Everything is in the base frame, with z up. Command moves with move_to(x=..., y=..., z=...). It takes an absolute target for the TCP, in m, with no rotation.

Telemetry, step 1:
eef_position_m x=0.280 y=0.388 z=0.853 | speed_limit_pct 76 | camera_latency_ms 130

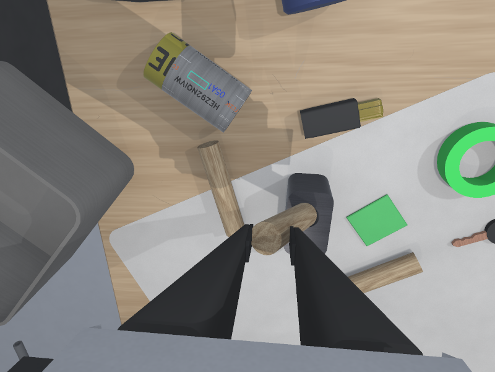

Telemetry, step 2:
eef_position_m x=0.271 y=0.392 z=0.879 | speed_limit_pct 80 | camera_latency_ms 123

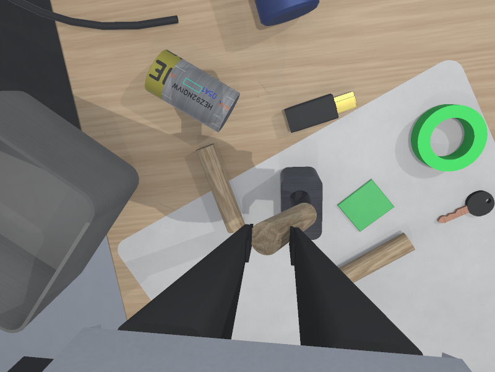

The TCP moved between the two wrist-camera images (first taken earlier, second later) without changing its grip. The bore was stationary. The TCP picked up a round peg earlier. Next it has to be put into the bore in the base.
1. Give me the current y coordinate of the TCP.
0.392 m
